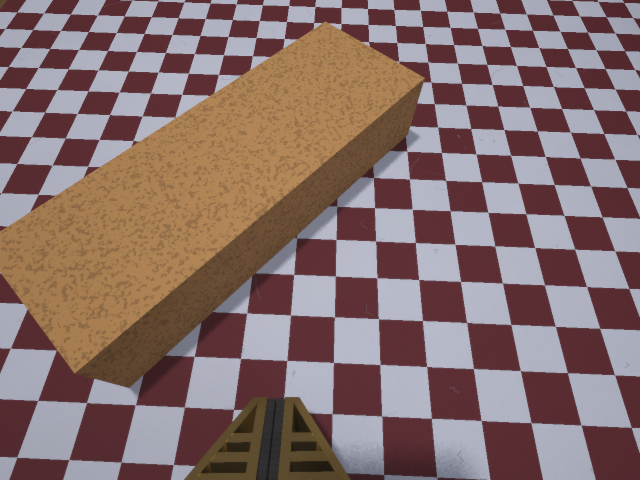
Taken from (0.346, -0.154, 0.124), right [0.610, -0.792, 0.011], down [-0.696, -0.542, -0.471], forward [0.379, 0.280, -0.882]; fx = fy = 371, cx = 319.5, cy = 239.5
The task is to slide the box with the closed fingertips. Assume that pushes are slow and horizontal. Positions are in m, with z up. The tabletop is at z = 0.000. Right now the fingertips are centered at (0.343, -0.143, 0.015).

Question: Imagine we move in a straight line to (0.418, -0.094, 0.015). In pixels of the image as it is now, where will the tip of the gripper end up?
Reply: (307, 157)

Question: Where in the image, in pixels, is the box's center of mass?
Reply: (242, 177)

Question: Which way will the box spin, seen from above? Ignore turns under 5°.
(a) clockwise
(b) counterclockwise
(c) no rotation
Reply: b

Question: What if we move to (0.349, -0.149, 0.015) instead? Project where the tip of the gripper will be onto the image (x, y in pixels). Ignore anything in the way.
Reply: (307, 415)

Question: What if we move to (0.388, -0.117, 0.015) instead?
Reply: (306, 244)

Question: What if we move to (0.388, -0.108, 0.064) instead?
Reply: (268, 120)

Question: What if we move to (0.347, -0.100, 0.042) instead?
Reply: (139, 273)

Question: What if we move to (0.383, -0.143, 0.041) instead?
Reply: (374, 269)
